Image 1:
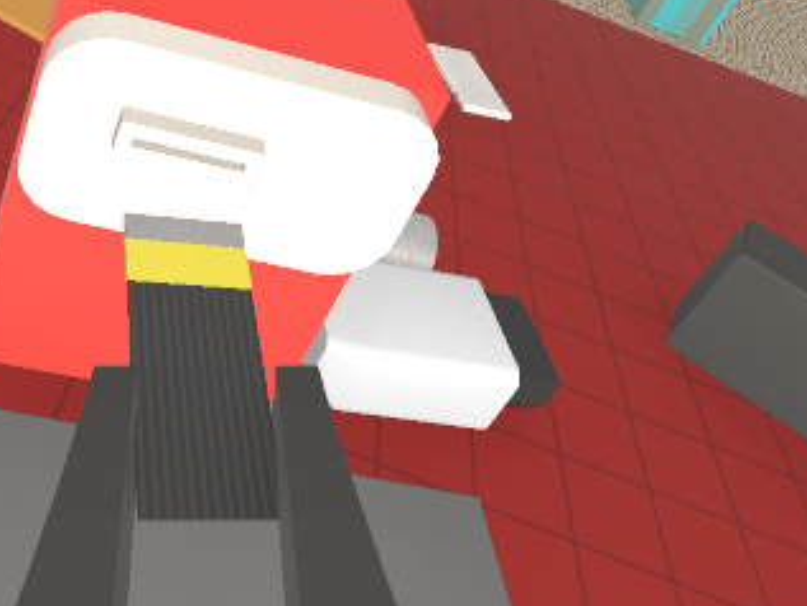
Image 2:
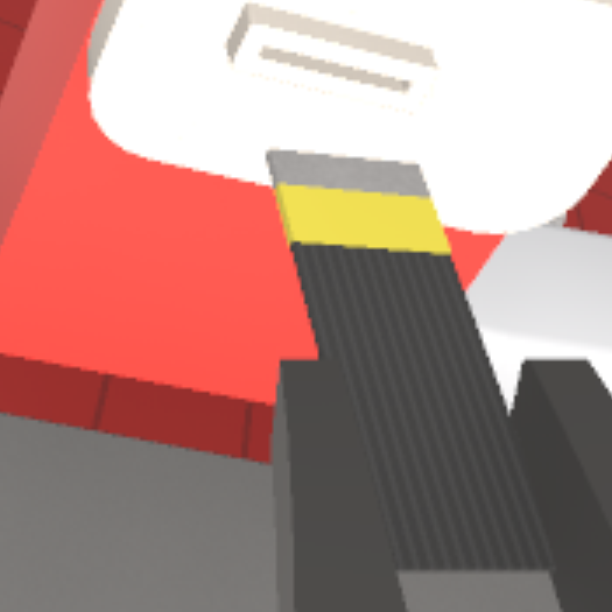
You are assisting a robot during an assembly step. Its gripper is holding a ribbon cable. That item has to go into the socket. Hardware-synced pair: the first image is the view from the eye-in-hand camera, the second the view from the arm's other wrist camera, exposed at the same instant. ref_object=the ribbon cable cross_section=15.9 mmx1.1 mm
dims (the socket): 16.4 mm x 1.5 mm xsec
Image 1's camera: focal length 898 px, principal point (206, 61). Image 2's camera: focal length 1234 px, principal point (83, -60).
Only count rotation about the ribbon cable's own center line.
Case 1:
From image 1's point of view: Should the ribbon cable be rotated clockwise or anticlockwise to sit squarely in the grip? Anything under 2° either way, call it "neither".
Anticlockwise
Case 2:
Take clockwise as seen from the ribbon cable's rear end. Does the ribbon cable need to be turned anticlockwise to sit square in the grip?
Yes
